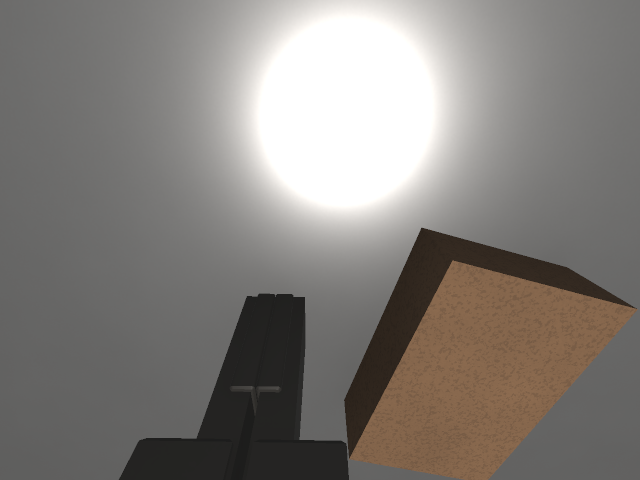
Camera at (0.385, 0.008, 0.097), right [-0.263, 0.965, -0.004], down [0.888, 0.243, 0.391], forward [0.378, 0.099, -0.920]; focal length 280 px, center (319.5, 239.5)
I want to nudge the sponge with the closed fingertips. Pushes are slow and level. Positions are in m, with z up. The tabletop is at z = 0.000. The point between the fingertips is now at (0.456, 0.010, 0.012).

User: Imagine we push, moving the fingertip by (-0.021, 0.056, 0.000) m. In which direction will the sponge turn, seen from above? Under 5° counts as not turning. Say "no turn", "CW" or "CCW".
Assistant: CW

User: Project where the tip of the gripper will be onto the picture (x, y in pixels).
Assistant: (439, 309)

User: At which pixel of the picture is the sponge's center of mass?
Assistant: (455, 365)

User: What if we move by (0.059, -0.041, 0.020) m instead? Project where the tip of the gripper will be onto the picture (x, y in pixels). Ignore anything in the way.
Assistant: (130, 455)

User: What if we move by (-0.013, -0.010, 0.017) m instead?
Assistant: (246, 315)

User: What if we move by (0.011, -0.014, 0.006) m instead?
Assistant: (232, 347)

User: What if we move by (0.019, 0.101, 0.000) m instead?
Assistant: (495, 403)

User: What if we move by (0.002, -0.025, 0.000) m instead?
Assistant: (211, 310)

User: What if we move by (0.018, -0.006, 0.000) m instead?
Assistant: (254, 351)
